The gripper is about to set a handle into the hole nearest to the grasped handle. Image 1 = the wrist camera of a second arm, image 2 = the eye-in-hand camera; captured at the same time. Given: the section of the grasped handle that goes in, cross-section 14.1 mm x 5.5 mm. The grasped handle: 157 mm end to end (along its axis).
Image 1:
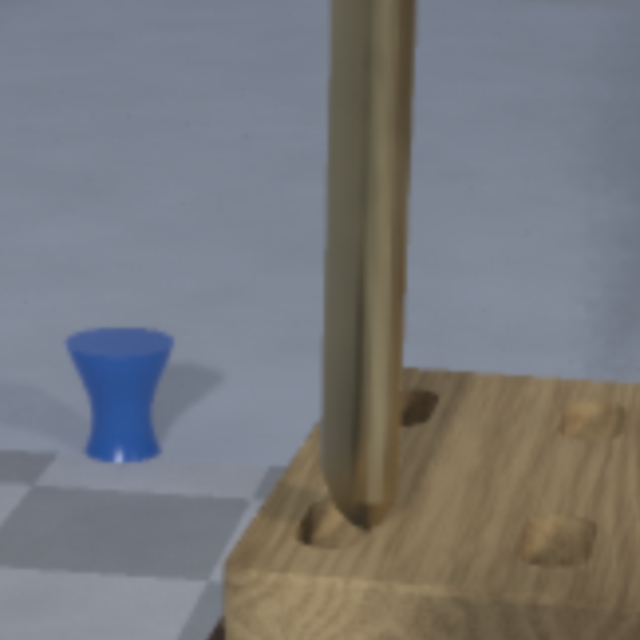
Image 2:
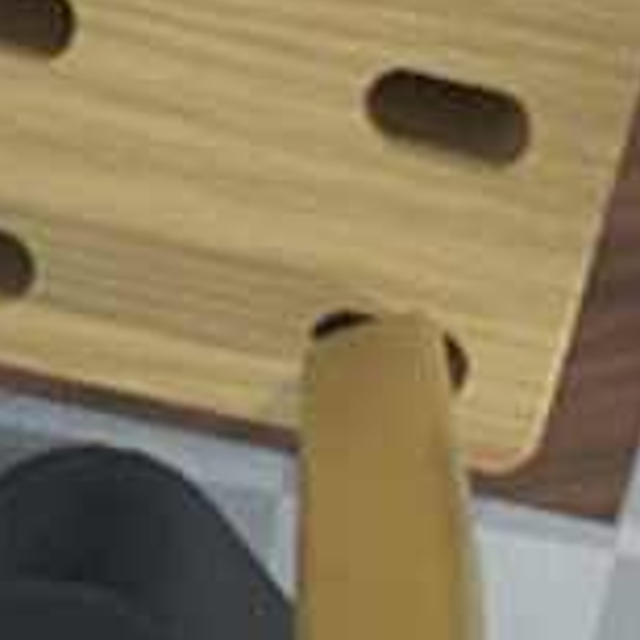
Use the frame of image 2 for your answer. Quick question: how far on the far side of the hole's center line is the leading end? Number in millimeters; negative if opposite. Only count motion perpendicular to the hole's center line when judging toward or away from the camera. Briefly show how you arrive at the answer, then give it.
Image 2: leading end at (371, 338), hole at (387, 358)
Image 1: leading end at (357, 514), hole at (338, 522)
Let g be the gap along the axis, d the offset away from image 2's camera, and s the offset to the right in image 2
s ≈ -1.7 mm
In image 2 it looks -2.0 mm out along the axis: 0.33 g + 0.94 d + 0.01 s = -2.0
In image 1 it looks 0.9 mm out along the axis: 0.94 g - 0.35 s = 0.9
Solving: g = 0.3 mm, d = -2.2 mm
So: -2.2

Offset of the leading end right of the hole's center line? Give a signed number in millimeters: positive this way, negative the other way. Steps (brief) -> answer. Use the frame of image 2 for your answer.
Leading end at (371, 338), hole at (387, 358)
Gap along the axis ≈ 0.3 mm
Pushed straight in, it lands at (371, 337)
Its miss has a component of 17.2 px left
Scale that way ≈ 9.96 px/mm
Offset = 17.2 / 9.96 = 1.7 mm
So: -1.7

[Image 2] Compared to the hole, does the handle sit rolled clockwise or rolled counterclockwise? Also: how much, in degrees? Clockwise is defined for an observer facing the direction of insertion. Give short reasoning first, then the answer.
Across its leading end, its midline runs from (331, 351) to (410, 325)
Matched to the hole, that would run from (330, 329) to (411, 347)
So it's rolled about 32° counterclockwise
So: 32° counterclockwise

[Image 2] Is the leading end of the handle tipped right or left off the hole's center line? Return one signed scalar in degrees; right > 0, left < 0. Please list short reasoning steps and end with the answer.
Leading end at (371, 338)
50 mm back along its center line: (385, 548)
If it were straight, that would be at (361, 554)
The difference has a component of 23.8 px right
At about 13.3 px/mm, that's 23.8 / 13.3 = 1.8 mm
Its back end leans asin(1.8 / 50) = 2° that way, so its leading end points left
So: -2
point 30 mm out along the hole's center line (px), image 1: (342, 255)
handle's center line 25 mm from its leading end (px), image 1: (364, 297)
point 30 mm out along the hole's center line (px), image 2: (385, 475)
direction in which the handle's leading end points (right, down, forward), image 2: [-0.04, -0.39, 0.92]
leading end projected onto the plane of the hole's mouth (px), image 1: (357, 517)

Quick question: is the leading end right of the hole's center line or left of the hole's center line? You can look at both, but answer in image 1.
right

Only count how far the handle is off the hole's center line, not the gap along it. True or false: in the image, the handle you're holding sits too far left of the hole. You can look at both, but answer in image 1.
False
